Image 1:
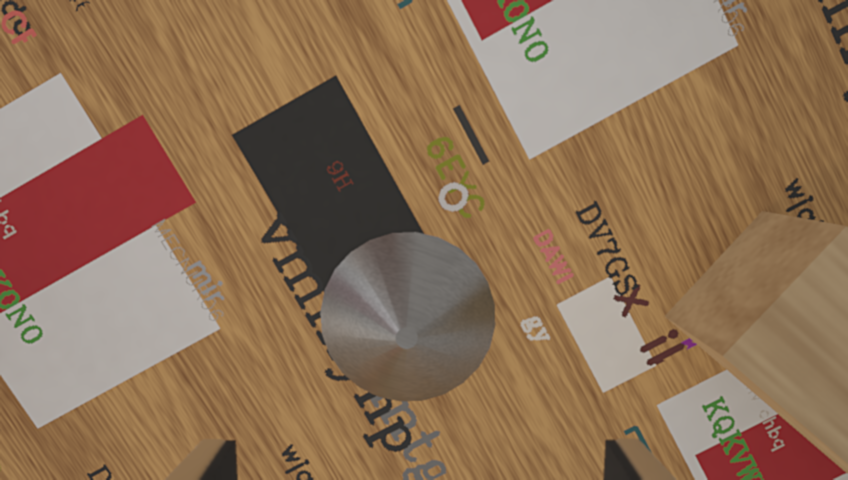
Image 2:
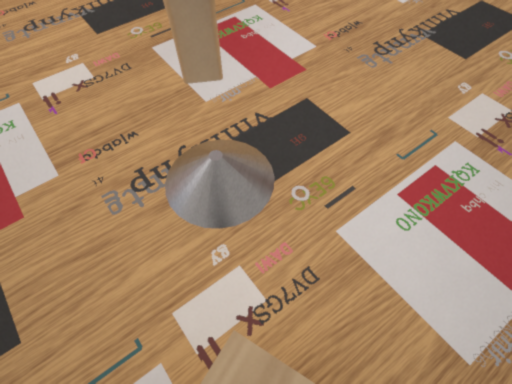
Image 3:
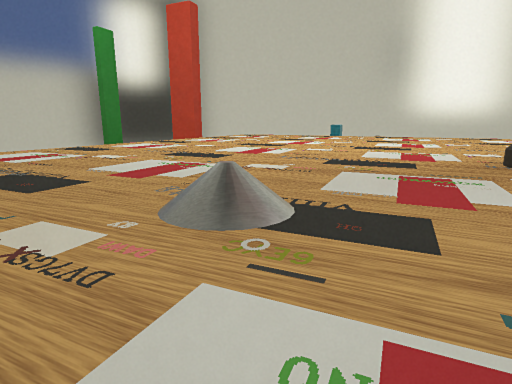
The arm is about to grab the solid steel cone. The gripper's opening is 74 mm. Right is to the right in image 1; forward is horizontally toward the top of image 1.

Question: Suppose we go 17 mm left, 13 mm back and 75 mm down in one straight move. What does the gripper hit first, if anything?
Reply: Nothing
